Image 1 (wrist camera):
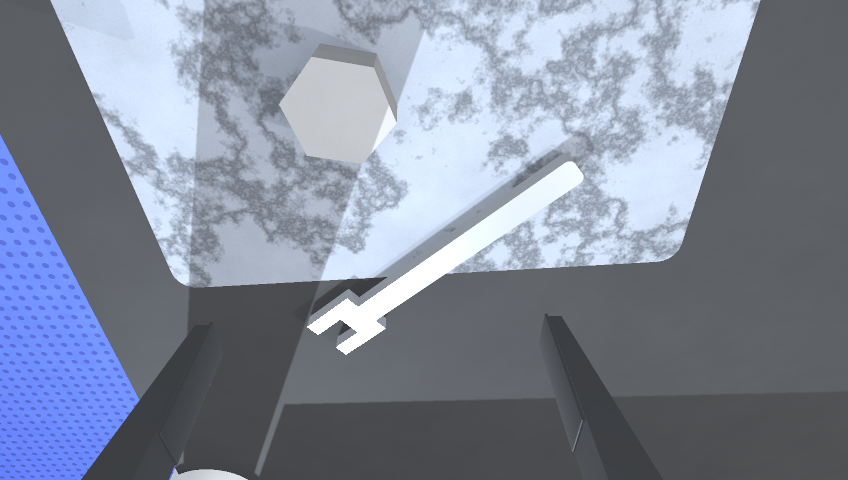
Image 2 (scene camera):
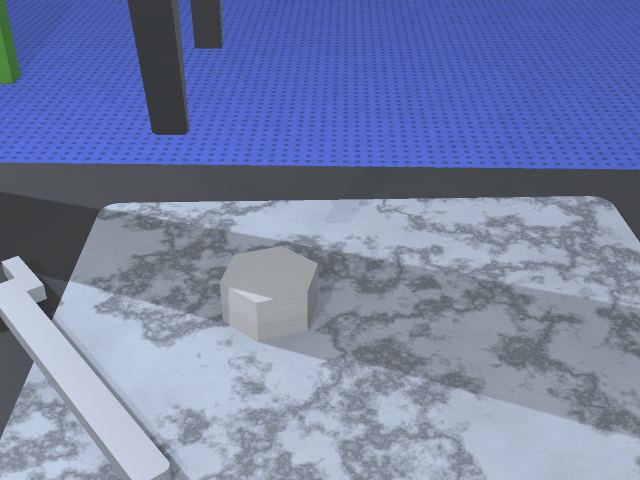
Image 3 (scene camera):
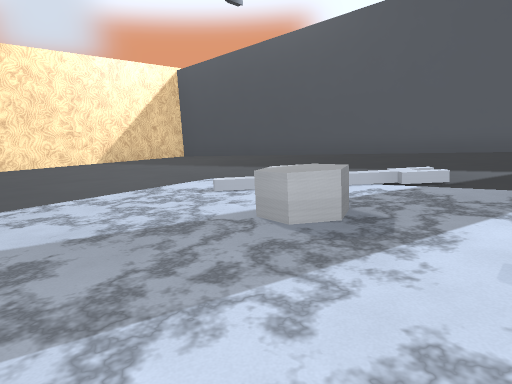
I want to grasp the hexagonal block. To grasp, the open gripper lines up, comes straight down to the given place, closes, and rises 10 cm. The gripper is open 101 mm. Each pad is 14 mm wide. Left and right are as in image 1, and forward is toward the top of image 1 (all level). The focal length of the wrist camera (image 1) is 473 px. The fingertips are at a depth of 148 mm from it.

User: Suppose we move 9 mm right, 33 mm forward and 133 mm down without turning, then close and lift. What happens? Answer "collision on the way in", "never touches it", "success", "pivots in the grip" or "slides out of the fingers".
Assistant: collision on the way in

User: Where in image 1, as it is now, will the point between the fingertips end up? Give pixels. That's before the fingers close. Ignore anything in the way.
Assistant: [406, 94]

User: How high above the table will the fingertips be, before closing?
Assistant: 13 mm
